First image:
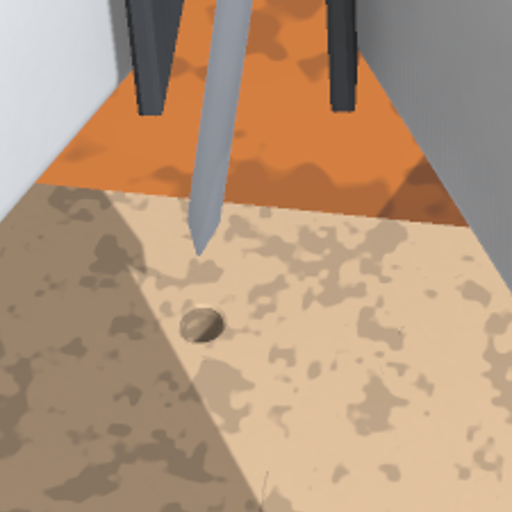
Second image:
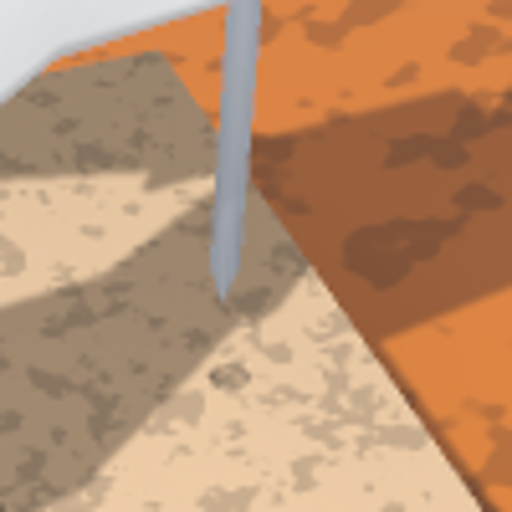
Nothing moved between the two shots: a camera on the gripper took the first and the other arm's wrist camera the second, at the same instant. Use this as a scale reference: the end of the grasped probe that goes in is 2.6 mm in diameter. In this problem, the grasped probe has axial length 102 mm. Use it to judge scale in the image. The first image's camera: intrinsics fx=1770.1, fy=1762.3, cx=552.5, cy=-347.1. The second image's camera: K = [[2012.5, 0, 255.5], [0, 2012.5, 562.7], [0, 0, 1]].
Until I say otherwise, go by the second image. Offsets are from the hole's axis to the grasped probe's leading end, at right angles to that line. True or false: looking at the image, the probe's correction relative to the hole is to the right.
True
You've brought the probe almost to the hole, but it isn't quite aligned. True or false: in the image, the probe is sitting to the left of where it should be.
True
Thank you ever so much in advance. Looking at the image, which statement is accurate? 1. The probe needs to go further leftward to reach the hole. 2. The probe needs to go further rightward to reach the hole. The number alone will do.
2
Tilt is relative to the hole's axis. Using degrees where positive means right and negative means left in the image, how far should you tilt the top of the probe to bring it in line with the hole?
-4°
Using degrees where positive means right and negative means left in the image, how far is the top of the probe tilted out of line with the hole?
4°
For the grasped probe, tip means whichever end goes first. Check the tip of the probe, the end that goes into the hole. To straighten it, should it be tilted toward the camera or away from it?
Toward the camera
